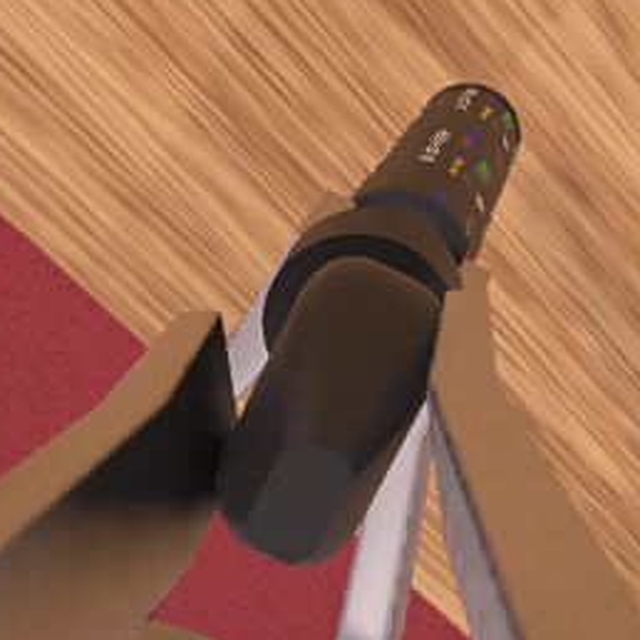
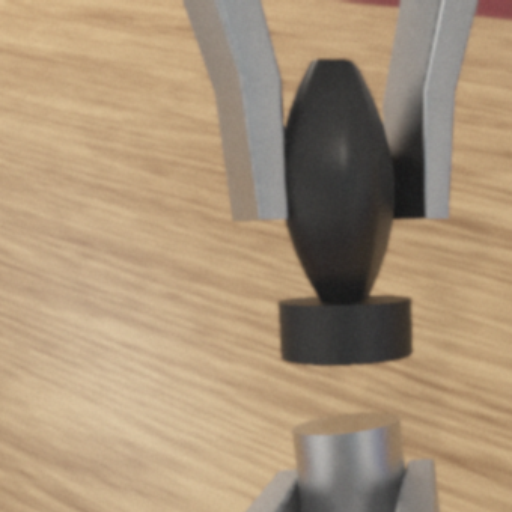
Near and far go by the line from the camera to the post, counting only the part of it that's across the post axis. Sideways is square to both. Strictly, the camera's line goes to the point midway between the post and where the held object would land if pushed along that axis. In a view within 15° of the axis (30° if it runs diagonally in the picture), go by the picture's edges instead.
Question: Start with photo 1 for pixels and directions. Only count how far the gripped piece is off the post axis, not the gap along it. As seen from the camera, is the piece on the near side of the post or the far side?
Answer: near

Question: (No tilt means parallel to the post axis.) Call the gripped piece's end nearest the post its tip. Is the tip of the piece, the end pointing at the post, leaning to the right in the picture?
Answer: No

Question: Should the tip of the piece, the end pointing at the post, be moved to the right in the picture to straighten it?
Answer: Yes

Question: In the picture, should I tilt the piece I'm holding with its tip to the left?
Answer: No

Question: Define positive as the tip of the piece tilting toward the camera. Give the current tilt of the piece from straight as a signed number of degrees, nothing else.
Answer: 2
